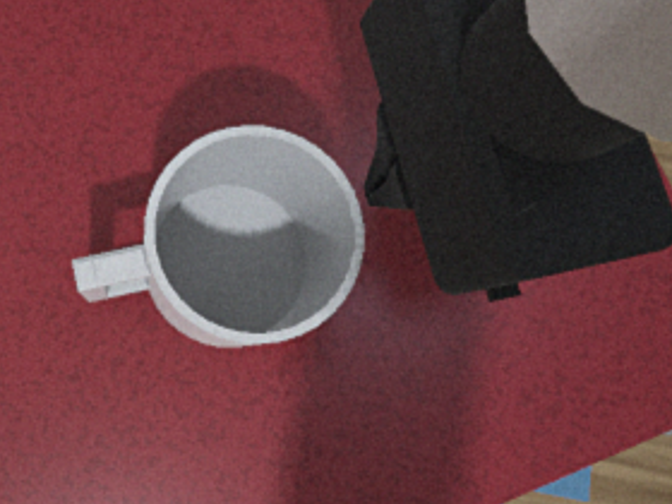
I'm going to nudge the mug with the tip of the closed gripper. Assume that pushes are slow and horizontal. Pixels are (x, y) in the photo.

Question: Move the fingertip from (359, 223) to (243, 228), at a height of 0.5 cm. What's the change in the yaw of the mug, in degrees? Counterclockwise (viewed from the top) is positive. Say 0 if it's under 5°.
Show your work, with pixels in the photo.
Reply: In the photo, it goes mostly left.
The center of mass is at (223, 253). Projected to the push's height, it's at (216, 263).
The push's line passes above the center of mass.
Pushing left, above the center of mass, turns it counterclockwise.
Answer: 12
